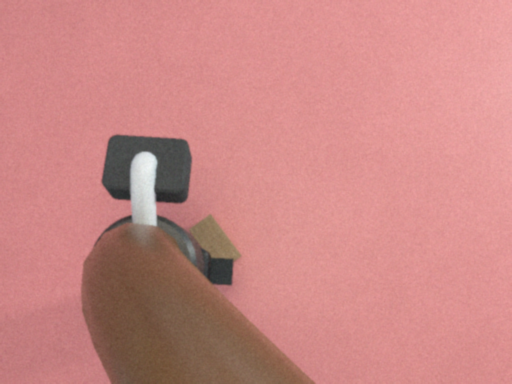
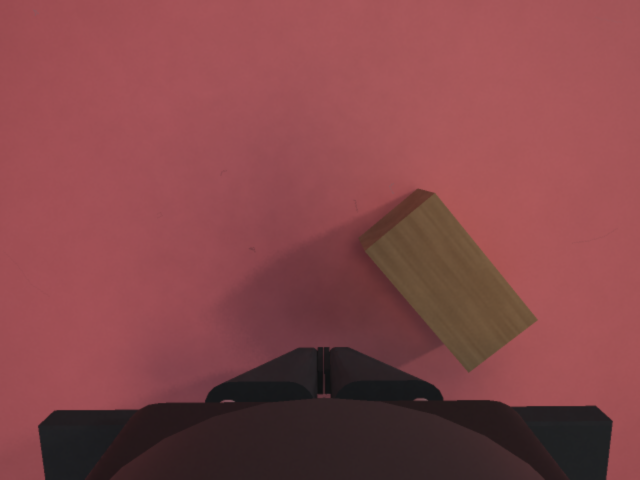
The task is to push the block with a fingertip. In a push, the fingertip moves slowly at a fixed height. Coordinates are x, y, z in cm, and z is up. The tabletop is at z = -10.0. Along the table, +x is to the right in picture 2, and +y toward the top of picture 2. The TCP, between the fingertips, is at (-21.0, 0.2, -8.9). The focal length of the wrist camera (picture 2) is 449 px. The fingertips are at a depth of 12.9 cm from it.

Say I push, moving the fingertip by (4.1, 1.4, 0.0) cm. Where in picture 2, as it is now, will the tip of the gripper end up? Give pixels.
(470, 309)

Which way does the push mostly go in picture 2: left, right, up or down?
right

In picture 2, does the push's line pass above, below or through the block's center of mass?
Below it

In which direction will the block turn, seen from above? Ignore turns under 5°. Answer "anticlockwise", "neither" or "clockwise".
anticlockwise

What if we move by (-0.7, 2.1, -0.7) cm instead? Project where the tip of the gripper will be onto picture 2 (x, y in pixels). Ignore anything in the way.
(299, 279)
